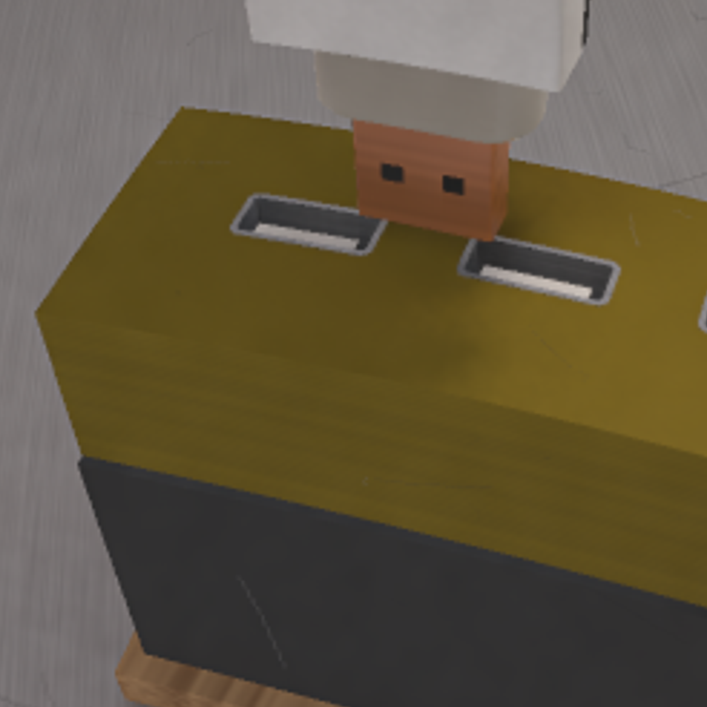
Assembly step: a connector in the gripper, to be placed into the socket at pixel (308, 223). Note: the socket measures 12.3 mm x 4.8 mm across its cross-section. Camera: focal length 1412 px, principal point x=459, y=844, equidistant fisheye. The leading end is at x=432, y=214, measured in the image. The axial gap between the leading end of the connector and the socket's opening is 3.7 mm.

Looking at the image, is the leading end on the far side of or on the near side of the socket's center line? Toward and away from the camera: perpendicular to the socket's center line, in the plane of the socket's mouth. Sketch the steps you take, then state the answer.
Leading end at x=432, y=214, socket at x=308, y=223
Gap along the axis ≈ 3.7 mm
Pushed straight in, it lands at x=433, y=245
Its miss has a component of 30.8 px to the near side
Scale that way ≈ 7.21 px/mm
Offset = 30.8 / 7.21 = 4.3 mm
=> near side
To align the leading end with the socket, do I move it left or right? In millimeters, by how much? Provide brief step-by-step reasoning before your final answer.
Leading end at x=432, y=214, socket at x=308, y=223
Gap along the axis ≈ 3.7 mm
Pushed straight in, it lands at x=433, y=245
Its miss has a component of 123.2 px right
Scale that way ≈ 11.38 px/mm
Offset = 123.2 / 11.38 = 10.8 mm
=> 10.8 mm left
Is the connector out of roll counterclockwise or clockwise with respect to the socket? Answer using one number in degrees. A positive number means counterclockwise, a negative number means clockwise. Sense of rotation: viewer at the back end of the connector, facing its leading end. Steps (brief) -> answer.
Across its leading end, its midline runs from x=367, y=201 to x=500, y=228
Matched to the socket, that would run from x=366, y=202 to x=500, y=227
So it's rolled about 1° clockwise
=> -1
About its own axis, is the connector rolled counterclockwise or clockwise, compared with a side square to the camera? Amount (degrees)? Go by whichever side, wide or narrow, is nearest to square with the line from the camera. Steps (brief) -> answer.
Across its leading end, its midline runs from x=367, y=201 to x=500, y=228
Square to the camera, that would run from x=362, y=216 to x=503, y=213
So it's rolled about 20° clockwise
=> 20° clockwise
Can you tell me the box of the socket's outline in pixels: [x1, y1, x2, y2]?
[235, 197, 382, 252]
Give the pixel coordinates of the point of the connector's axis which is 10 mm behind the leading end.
x=431, y=122
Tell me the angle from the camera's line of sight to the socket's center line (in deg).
50
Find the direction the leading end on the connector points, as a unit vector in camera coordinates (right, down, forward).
[0.00, 0.41, 0.91]
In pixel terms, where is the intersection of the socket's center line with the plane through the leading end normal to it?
x=305, y=192
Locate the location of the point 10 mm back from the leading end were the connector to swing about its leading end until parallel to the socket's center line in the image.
x=431, y=122
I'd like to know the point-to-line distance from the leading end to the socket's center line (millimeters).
11.6
